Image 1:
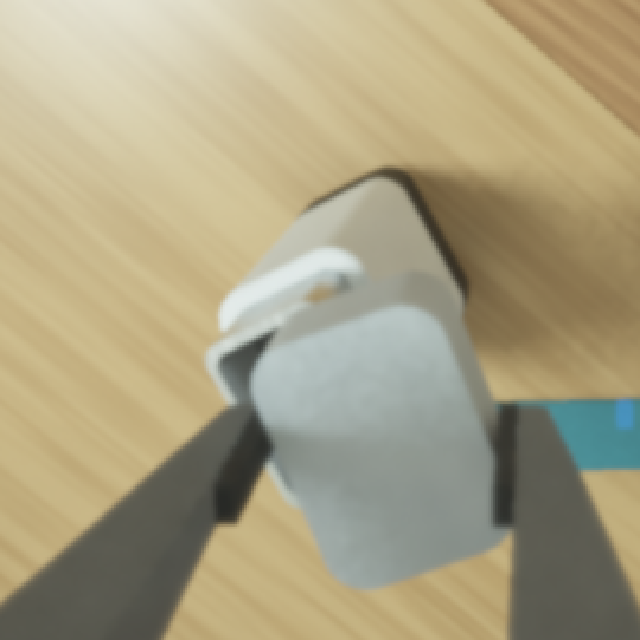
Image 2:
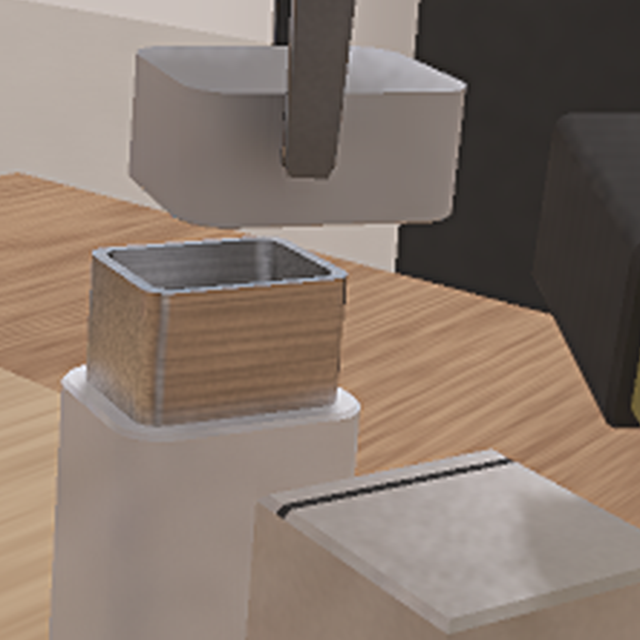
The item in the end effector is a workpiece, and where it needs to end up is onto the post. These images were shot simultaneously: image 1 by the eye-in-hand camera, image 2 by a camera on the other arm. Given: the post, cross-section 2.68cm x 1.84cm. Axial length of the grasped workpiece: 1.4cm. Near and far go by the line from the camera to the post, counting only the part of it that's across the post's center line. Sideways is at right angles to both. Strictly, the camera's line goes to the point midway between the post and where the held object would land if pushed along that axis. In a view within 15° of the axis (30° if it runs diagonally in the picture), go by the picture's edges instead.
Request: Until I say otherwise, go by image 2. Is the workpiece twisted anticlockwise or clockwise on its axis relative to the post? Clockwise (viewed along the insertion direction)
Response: clockwise

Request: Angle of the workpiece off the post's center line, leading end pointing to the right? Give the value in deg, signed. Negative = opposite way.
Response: -0.7

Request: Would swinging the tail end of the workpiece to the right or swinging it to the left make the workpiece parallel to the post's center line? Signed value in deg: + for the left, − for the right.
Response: 0.7

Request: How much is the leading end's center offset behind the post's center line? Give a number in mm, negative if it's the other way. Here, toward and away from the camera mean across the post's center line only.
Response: -15

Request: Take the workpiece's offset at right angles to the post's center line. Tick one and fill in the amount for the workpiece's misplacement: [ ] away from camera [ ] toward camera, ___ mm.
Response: Toward camera, 15 mm

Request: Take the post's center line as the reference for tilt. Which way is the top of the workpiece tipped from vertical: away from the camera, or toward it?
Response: toward

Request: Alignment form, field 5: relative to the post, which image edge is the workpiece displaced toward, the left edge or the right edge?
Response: Right edge

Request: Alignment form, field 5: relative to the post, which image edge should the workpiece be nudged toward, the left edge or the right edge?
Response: Left edge

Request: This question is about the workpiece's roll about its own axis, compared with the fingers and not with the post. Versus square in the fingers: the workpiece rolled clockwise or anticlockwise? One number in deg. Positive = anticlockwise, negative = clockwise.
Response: 20.5
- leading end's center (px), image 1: [397, 402]
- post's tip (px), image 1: [304, 407]
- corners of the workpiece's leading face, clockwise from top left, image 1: [264, 320], [438, 258], [527, 482], [358, 540]
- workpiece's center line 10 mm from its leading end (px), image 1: [388, 436]
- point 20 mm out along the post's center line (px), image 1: [267, 474]
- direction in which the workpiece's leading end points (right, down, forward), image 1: [0.00, -0.18, 0.98]
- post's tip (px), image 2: [218, 263]
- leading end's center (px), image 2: [286, 194]
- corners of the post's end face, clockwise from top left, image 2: [84, 249], [277, 234], [356, 277], [150, 295]
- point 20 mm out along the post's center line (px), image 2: [230, 98]
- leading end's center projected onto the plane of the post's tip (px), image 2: [278, 305]
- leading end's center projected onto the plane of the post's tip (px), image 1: [411, 365]
